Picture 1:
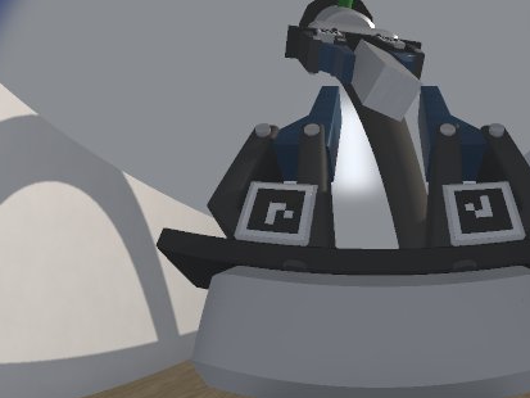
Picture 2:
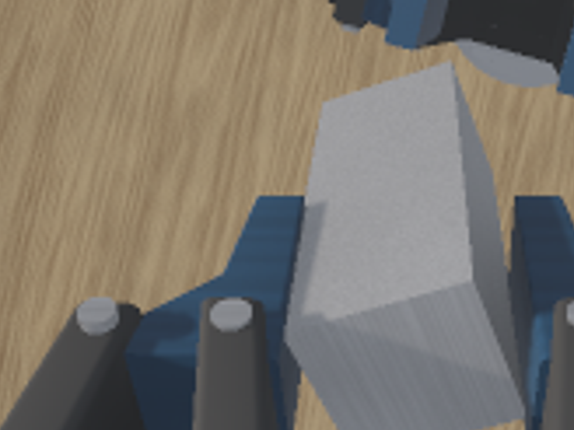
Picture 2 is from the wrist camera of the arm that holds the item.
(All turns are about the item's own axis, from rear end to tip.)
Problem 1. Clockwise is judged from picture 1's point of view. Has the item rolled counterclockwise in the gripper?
No

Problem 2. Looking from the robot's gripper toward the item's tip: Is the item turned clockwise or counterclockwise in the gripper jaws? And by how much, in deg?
20 degrees counterclockwise
